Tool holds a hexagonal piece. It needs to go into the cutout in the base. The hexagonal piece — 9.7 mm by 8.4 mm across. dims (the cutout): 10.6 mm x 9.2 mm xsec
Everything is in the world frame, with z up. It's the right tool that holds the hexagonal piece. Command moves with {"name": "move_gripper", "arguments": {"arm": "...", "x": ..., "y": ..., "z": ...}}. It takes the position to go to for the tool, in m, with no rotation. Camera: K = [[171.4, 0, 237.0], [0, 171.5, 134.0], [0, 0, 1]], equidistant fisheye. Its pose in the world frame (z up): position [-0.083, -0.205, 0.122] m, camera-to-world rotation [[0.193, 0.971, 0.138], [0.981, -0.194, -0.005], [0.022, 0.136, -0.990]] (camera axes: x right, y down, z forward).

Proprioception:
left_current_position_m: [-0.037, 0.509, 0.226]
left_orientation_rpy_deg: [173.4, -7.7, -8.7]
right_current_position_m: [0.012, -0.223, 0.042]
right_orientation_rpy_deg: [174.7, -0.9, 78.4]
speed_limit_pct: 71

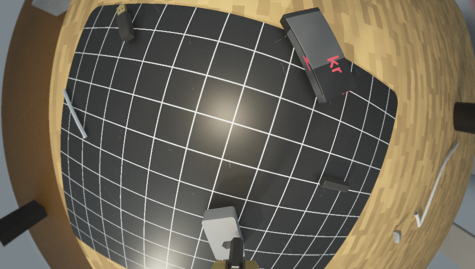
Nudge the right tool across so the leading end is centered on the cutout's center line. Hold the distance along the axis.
{"name": "move_gripper", "arguments": {"arm": "right", "x": 0.019, "y": -0.232, "z": 0.042}}

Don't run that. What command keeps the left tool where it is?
{"name": "move_gripper", "arguments": {"arm": "left", "x": -0.037, "y": 0.509, "z": 0.226}}

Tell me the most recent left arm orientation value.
[173.4, -7.7, -8.7]
